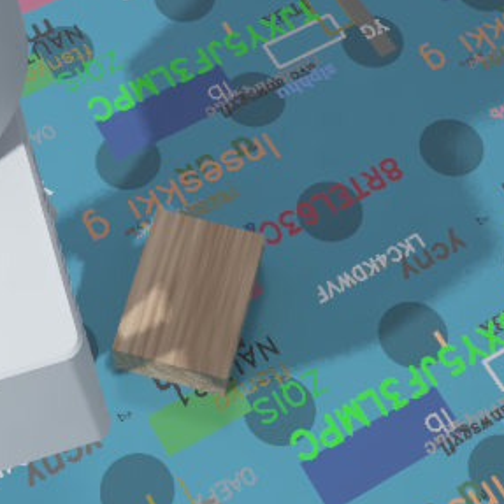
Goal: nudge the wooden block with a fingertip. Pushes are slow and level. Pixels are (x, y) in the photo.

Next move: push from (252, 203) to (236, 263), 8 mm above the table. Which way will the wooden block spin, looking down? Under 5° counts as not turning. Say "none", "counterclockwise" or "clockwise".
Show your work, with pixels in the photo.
In the photo, it goes mostly down.
The center of mass is at (190, 302).
The push's line passes right of the center of mass.
Pushing down, right of the center of mass, turns it clockwise.
Answer: clockwise
